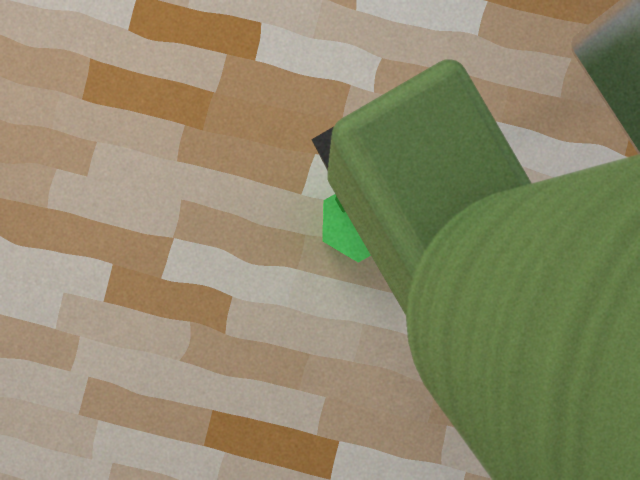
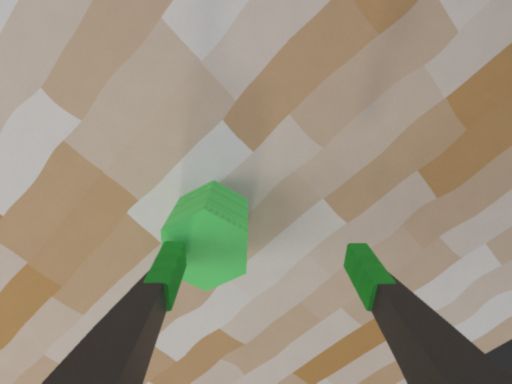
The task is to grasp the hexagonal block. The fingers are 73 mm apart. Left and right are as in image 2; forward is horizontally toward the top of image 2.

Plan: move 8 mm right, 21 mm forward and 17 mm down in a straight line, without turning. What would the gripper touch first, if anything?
The hexagonal block
